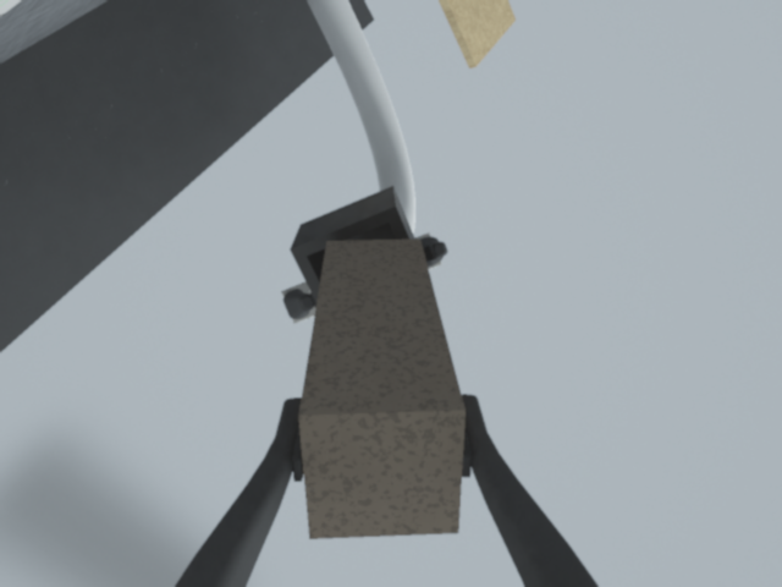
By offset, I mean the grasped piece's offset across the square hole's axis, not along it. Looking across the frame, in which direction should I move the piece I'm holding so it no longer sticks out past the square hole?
To the left.
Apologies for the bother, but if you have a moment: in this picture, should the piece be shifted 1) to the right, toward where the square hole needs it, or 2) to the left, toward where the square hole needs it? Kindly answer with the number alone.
2
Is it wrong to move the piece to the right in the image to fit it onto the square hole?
Yes
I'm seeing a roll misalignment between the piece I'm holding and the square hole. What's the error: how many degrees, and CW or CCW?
22° CW
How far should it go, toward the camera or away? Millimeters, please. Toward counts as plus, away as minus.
-1.9 mm
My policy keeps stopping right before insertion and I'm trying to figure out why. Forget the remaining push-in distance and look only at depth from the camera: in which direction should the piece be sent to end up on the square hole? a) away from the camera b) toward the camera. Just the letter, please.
a
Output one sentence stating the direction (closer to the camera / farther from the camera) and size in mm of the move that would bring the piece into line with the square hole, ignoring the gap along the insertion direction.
Move it 1.9 mm farther from the camera.
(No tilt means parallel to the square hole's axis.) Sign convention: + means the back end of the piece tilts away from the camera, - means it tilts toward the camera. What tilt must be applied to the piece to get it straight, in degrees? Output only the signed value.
-2
